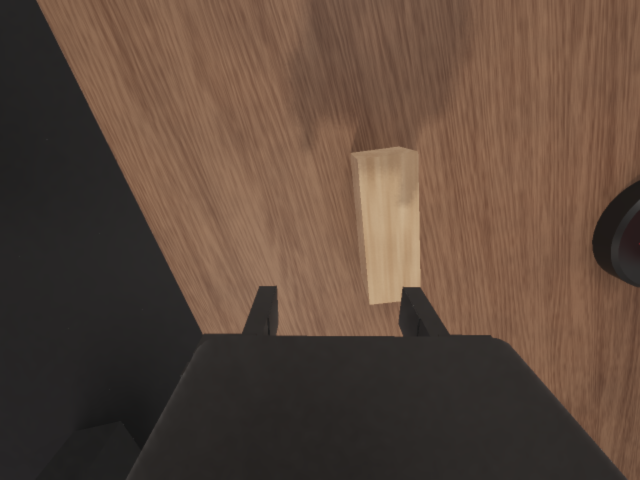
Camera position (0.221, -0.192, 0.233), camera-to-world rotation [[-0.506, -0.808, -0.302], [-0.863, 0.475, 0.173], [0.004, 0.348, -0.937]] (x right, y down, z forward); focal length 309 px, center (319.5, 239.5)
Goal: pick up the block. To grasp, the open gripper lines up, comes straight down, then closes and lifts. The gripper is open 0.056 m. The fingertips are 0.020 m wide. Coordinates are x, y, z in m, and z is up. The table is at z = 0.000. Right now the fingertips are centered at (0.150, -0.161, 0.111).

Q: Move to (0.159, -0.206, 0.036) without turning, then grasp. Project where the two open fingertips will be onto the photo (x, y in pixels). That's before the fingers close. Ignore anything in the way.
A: (342, 200) and (428, 201)

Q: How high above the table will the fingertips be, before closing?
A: 0.036 m

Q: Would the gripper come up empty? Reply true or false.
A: false
